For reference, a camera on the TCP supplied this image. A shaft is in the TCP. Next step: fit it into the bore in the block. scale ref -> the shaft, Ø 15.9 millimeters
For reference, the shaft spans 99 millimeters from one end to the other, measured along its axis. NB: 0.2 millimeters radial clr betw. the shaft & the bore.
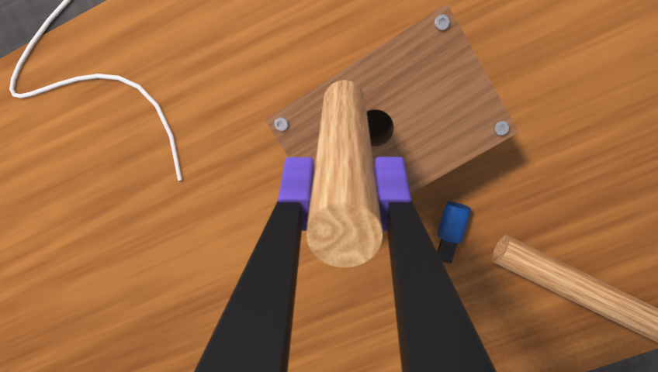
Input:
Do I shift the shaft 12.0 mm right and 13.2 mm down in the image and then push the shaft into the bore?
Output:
Not yet. Tilt the shaft's rear end 4° left and 13° up in the image, pivoting on its leading end. Then make that move, and guide it straight in.

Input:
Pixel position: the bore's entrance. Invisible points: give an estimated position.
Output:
(375, 128)

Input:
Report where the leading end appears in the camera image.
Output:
(344, 100)

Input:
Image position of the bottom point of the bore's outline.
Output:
(374, 146)

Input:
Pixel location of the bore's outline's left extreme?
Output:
(356, 127)

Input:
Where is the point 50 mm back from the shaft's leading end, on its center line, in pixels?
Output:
(344, 149)

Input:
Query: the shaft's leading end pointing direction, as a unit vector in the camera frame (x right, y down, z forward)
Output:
[0.03, -0.44, 0.90]

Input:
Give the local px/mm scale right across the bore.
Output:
2.3

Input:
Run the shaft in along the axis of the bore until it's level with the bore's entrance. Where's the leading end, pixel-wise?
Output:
(347, 97)

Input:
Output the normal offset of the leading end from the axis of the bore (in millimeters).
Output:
17.8 mm
